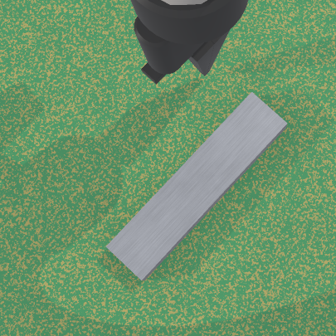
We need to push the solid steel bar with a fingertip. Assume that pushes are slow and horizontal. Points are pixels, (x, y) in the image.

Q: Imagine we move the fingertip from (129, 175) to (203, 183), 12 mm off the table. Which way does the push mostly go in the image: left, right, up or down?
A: right

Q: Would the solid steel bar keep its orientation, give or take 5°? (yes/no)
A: yes
